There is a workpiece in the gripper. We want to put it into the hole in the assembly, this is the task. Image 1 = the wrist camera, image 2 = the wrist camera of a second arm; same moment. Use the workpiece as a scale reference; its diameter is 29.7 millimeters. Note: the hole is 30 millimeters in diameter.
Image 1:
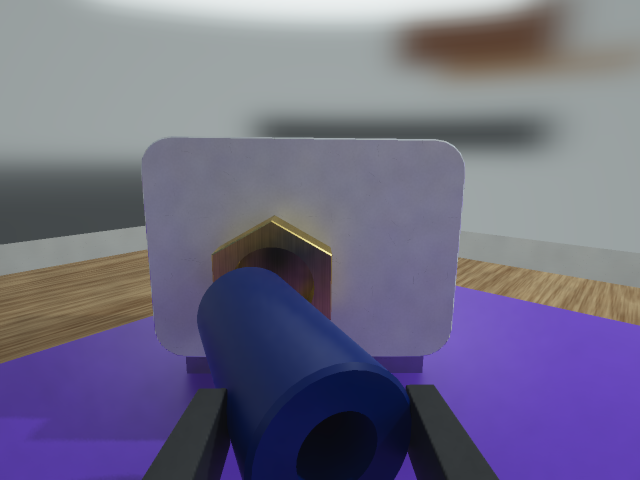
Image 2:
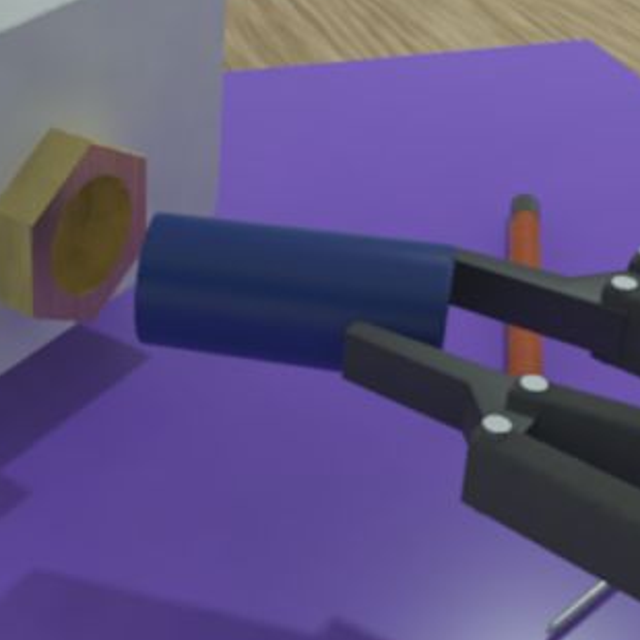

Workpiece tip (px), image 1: (247, 314)
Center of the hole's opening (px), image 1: (272, 288)
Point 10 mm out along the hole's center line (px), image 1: (269, 298)
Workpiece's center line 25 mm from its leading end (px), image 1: (271, 349)
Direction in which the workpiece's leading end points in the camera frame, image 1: [-0.40, -0.18, 0.90]
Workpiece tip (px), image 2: (151, 278)
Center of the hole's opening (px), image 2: (92, 235)
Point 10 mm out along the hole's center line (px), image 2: (126, 249)
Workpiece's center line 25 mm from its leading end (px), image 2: (264, 292)
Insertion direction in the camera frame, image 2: [-0.74, -0.32, 0.60]
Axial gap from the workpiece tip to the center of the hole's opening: 21.1 mm
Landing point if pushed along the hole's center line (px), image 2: (78, 248)
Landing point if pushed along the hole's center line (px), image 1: (257, 290)
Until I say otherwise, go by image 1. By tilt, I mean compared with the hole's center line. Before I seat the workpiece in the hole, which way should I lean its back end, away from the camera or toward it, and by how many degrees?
Away from the camera, by 9 degrees.
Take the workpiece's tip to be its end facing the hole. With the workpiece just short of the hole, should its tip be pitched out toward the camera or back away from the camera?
Out toward the camera
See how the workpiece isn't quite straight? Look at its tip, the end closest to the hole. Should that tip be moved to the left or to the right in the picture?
Right
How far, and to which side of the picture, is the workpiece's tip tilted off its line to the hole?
20° to the left
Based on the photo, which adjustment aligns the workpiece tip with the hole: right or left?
Right
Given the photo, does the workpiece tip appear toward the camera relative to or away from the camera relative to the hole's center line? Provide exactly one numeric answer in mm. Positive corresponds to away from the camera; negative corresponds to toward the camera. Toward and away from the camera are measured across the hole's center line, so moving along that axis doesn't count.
2.7
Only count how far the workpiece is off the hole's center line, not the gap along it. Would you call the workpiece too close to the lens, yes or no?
No
